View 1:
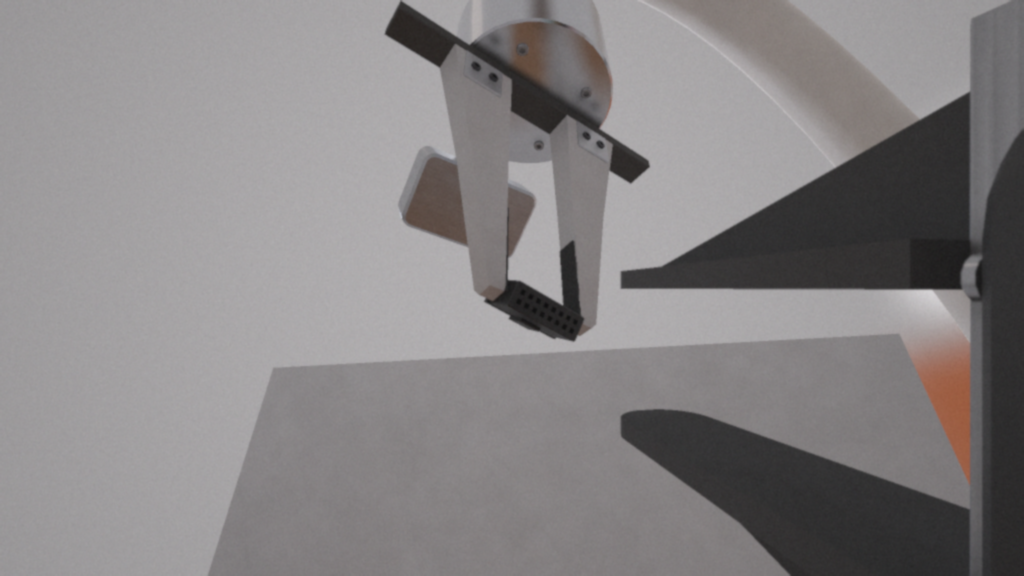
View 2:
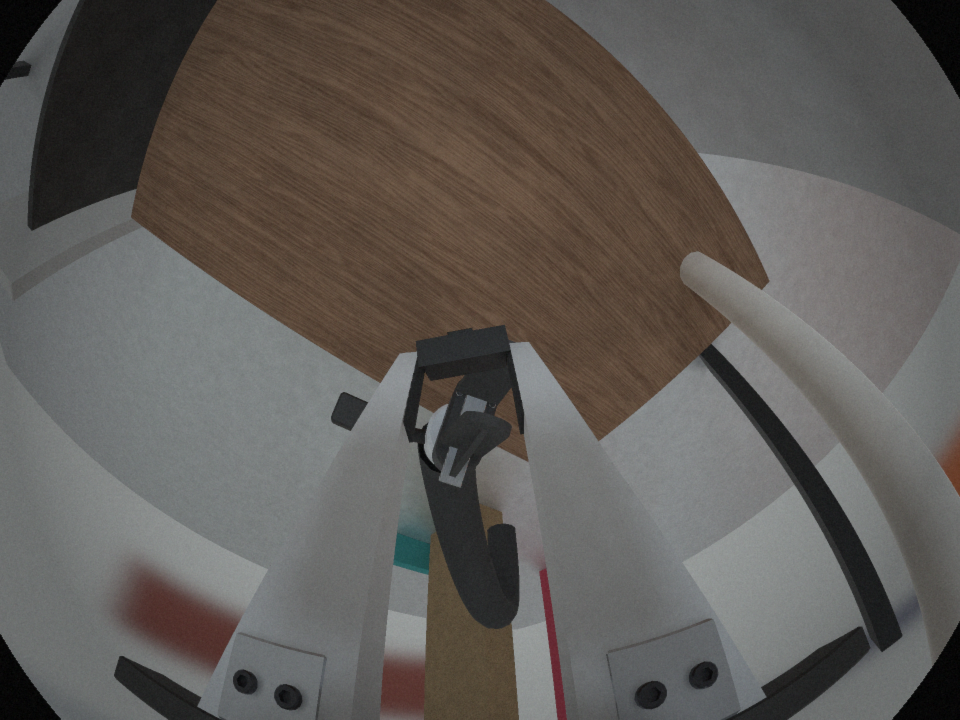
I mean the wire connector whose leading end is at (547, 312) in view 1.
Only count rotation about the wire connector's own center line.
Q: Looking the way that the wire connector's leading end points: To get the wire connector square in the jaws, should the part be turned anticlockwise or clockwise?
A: clockwise
